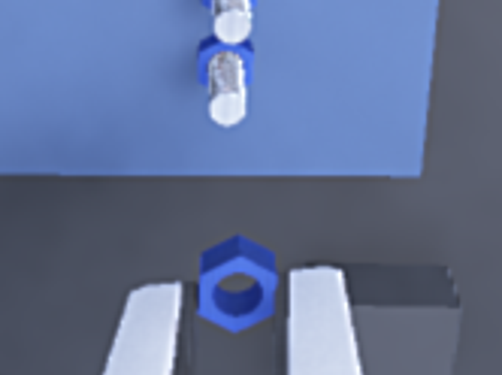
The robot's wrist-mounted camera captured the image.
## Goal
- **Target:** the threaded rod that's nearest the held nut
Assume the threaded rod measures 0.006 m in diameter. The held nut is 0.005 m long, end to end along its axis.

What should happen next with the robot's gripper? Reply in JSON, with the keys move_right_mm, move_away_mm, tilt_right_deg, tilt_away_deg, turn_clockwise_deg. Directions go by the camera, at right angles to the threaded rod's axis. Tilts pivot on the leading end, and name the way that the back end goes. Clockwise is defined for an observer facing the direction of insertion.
{"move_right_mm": 0.0, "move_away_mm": 0.2, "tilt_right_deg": 0, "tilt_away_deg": 0, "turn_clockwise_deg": 0}

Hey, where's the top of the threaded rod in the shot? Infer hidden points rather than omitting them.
(227,110)

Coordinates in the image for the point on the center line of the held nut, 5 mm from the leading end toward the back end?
(237,294)

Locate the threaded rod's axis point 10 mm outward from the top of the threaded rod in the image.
(229,141)

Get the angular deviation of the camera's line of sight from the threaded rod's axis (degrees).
28 degrees

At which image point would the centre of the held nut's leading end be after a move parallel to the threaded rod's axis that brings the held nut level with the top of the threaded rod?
(227,109)

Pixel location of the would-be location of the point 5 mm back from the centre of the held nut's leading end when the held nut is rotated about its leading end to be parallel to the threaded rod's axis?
(237,294)

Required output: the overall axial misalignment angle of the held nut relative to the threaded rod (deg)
0 degrees
